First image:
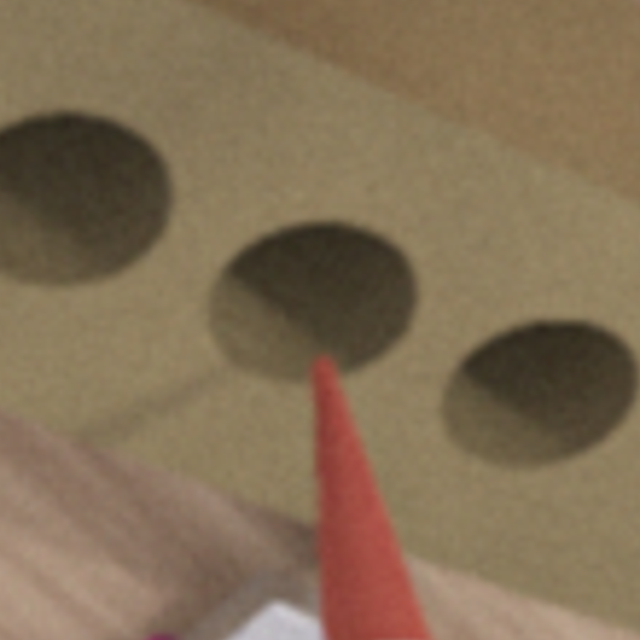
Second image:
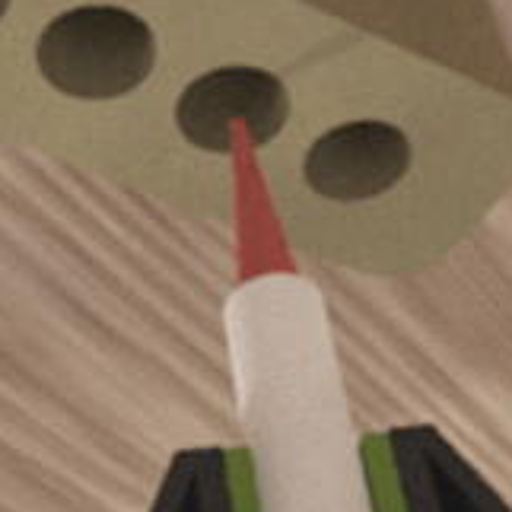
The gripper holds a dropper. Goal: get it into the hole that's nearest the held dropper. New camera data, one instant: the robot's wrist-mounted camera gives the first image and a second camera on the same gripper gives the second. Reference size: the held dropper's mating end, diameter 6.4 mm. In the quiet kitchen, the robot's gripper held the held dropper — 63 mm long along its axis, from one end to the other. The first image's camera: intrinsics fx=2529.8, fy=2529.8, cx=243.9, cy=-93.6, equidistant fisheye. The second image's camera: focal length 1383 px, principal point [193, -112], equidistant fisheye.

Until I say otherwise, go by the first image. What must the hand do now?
It's lined up and straight, so guide it straight in.
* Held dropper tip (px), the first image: [322, 366]
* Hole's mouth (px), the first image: [313, 304]
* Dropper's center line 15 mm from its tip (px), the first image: [357, 549]
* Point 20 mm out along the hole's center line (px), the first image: [362, 547]
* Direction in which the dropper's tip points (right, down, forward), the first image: [-0.10, -0.52, 0.85]
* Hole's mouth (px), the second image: [233, 110]
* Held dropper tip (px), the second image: [236, 121]
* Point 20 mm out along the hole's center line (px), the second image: [257, 242]
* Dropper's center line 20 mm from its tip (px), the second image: [263, 258]
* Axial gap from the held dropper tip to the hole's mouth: 3.6 mm
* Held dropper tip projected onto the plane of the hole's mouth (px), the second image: [232, 99]
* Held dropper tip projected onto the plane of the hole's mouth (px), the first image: [314, 325]

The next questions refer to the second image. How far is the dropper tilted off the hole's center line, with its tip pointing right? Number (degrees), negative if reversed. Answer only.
0
